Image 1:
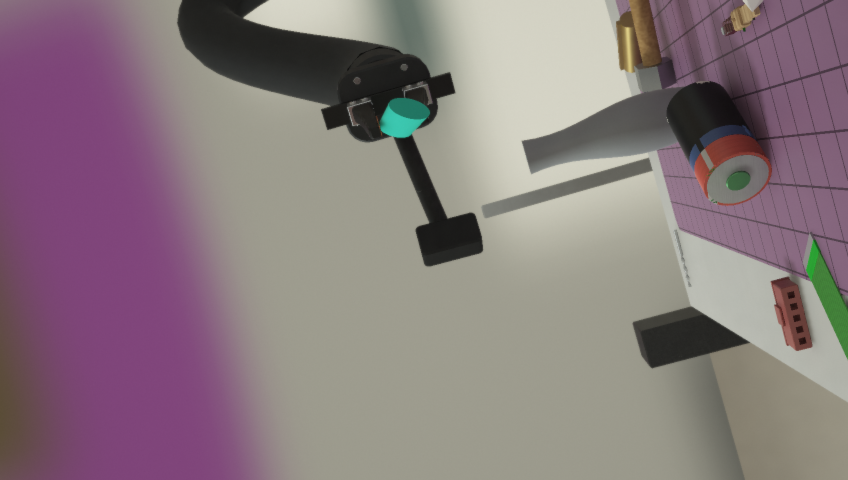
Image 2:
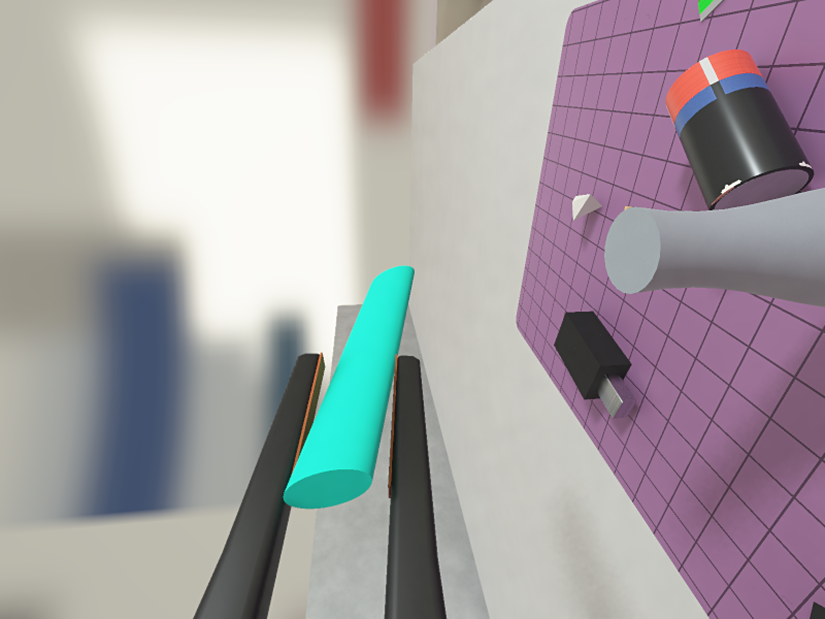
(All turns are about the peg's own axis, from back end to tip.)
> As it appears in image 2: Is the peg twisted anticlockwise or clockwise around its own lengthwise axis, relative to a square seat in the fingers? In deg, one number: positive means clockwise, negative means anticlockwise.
-30
